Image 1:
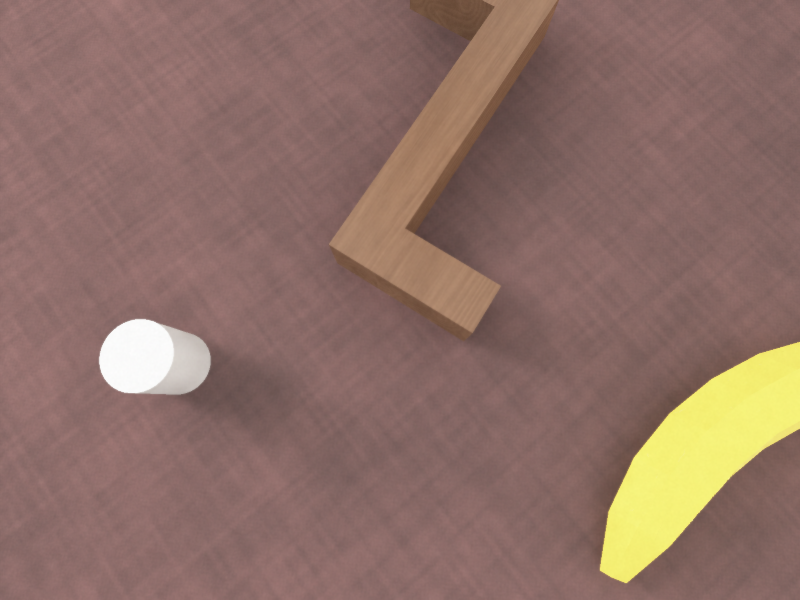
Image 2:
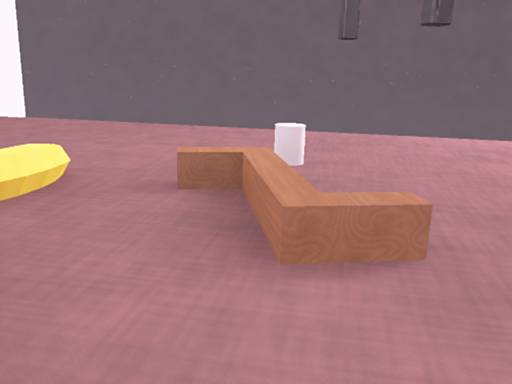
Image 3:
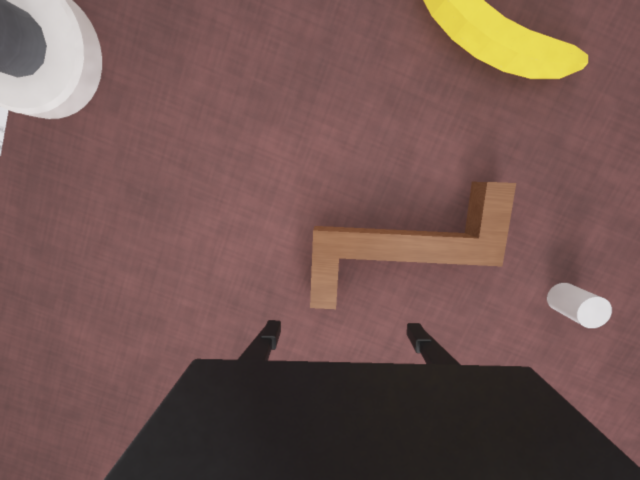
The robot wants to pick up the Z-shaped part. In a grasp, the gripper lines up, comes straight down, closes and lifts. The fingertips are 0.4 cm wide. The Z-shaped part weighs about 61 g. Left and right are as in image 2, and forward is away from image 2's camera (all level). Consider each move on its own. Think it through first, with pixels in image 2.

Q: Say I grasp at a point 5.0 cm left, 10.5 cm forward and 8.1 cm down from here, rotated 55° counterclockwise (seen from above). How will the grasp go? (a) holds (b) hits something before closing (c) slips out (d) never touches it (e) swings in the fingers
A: Open fingertips: (207, 169) and (302, 181)
Their height above the table: 0.6 cm
Way in: clear.
The fingers overlap it by 1.7 cm from their tips.
They meet a corner or a slope.
That's too steep for friction to hold.
Answer: c

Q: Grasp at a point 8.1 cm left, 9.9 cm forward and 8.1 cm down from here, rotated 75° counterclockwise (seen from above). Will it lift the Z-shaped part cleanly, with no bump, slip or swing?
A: Open fingertips: (152, 173) and (256, 178)
Their height above the table: 0.6 cm
Way in: a finger hits the Z-shaped part at (269, 151).
Answer: No

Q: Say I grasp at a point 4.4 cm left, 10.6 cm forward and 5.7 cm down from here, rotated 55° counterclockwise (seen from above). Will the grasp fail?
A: Open fingertips: (217, 134) and (314, 142)
Their height above the table: 3.0 cm
Way in: clear.
Between the pads: nothing. They close 0.7 cm short of it.
Answer: Yes.

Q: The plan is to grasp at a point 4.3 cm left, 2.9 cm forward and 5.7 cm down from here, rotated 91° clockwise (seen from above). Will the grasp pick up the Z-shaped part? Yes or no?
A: Open fingertips: (197, 159) and (335, 158)
Their height above the table: 3.1 cm
Way in: clear.
Between the pads: nothing. They close 0.8 cm short of it.
Answer: No

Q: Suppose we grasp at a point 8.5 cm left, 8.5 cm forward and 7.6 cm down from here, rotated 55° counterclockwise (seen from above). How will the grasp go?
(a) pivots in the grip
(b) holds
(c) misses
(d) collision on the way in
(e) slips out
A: Open fingertips: (148, 166) and (245, 178)
Their height above the table: 1.1 cm
Way in: a finger hits the Z-shaped part at (258, 158).
Answer: d
